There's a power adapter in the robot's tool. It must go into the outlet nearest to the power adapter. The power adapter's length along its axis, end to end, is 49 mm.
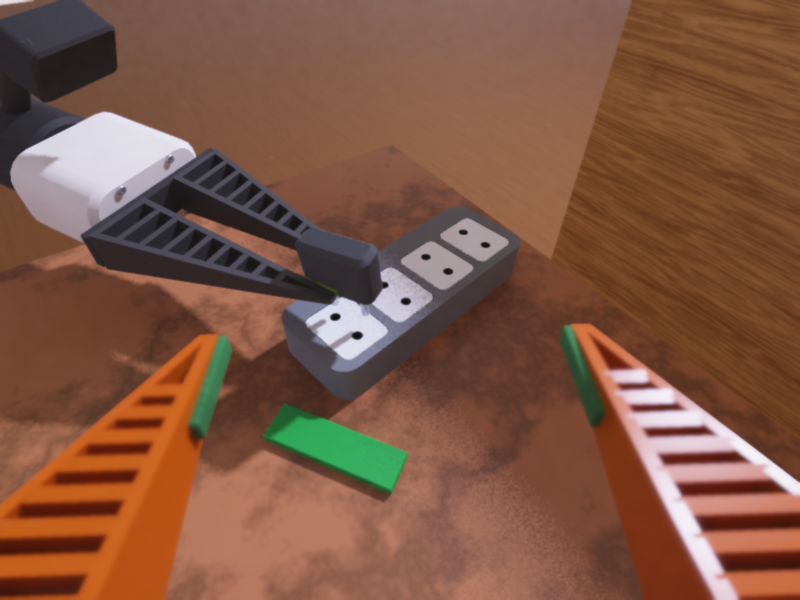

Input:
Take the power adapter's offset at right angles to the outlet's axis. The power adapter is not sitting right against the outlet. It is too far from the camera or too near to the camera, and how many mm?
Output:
Too far from the camera, by 4.6 mm.

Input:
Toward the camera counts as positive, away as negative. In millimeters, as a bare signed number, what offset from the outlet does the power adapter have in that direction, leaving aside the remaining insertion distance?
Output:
-4.6

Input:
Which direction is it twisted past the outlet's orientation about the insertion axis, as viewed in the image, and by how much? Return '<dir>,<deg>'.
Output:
counterclockwise,19

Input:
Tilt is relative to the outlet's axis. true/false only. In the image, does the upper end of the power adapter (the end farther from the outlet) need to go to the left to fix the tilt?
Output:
false

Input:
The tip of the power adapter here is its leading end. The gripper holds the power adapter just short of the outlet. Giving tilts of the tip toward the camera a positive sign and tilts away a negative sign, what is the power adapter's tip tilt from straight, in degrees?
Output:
-4°

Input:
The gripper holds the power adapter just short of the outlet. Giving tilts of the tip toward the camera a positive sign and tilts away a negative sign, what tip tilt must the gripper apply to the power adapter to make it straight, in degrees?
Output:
+4°

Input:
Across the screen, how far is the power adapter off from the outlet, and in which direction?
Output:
3.4 mm to the right

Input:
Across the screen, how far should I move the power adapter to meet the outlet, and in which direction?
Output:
3.4 mm to the left
